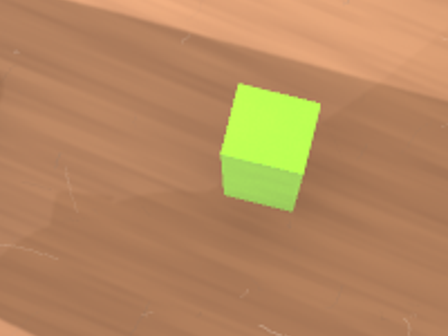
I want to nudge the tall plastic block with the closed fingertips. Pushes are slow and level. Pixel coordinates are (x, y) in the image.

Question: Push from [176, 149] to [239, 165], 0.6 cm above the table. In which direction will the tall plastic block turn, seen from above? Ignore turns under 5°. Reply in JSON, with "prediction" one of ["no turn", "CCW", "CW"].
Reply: {"prediction": "no turn"}

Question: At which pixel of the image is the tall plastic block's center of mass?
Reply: [268, 153]

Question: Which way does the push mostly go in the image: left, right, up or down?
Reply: right
